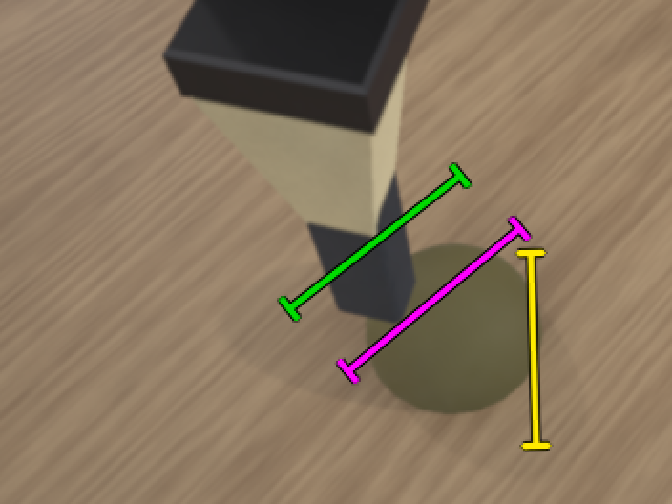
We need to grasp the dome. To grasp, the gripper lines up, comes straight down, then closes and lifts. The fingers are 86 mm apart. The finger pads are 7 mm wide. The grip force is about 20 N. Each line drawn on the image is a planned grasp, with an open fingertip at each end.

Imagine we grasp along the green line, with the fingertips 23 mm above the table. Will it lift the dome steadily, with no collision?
No.
